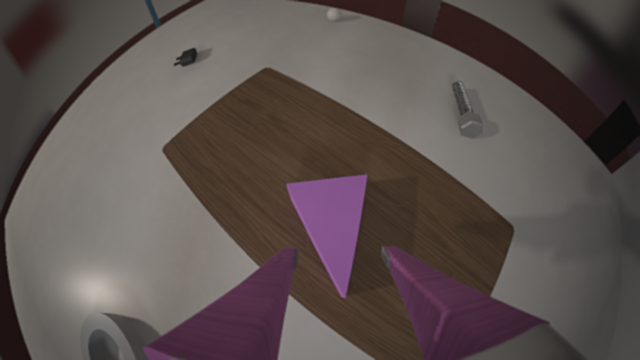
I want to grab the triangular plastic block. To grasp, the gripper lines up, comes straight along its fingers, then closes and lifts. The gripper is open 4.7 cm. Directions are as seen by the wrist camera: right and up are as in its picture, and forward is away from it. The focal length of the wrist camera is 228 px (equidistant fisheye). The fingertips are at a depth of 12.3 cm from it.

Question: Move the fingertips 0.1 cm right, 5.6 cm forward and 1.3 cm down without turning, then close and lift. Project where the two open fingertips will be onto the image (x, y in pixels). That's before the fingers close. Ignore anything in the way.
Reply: (305, 246) and (363, 245)

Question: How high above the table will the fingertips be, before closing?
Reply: 2.4 cm

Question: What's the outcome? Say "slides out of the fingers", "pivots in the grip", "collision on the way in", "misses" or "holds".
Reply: holds
